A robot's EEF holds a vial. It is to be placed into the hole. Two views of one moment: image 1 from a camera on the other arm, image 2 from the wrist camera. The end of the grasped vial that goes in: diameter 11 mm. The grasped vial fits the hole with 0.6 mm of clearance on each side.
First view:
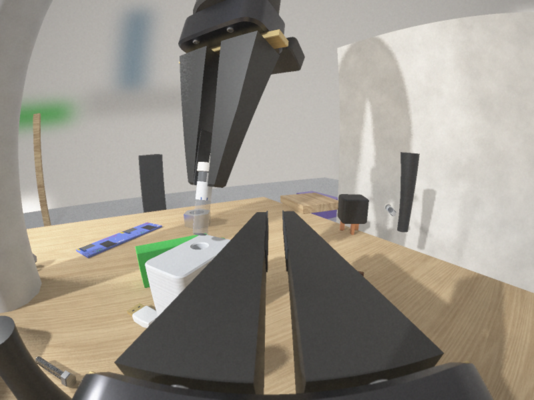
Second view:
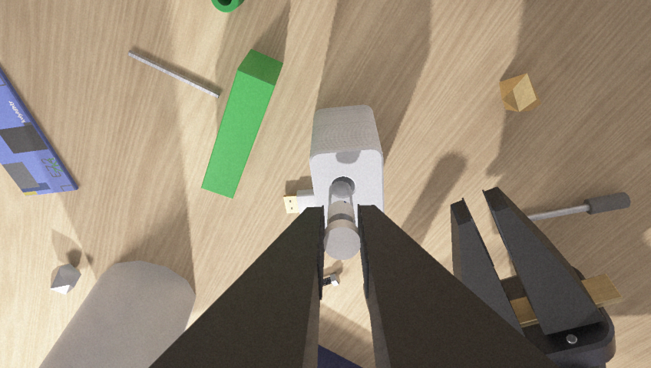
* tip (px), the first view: [200, 234]
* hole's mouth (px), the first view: [199, 245]
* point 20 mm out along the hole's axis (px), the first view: [197, 219]
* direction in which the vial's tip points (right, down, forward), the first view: [-0.11, 0.99, 0.01]
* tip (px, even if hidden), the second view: [340, 190]
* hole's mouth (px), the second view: [343, 187]
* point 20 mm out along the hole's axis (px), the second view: [344, 212]
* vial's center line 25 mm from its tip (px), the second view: [340, 212]
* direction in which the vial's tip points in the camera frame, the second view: [0.02, -0.36, 0.93]
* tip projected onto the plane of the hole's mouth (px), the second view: [339, 182]
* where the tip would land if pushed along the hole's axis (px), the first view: [201, 243]
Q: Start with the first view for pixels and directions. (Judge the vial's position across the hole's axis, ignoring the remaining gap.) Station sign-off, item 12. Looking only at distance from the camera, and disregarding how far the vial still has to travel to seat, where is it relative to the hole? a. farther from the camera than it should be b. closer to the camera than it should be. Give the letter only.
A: a
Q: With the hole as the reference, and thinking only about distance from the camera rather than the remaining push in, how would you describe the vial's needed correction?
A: Closer to the camera
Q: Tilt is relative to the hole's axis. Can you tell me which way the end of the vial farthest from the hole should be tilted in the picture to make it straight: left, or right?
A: Left
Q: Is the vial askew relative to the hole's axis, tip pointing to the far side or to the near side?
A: near side
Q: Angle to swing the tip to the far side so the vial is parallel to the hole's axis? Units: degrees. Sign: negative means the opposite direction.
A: 10
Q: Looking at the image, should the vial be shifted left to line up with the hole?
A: Yes
